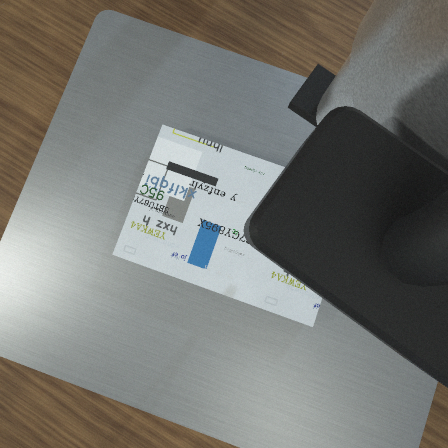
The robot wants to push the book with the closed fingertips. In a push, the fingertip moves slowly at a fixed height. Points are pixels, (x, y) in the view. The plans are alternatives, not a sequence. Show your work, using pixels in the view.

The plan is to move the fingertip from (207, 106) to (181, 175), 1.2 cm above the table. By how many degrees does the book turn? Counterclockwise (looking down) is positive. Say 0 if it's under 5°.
Center of mass: (235, 223)
Looking along the push, its line passes 6.6 cm right of the center of mass.
Pushing on the right turns it counterclockwise.
Answer: 17

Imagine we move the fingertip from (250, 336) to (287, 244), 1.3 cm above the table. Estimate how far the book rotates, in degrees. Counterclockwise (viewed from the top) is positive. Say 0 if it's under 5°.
Center of mass: (235, 223)
Looking along the push, its line passes 5.5 cm right of the center of mass.
Pushing on the right turns it counterclockwise.
Answer: 27

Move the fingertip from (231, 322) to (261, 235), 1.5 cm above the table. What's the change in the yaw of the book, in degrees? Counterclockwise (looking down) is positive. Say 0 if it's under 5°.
Center of mass: (235, 223)
Looking along the push, its line passes 2.8 cm right of the center of mass.
Pushing on the right turns it counterclockwise.
Answer: 20
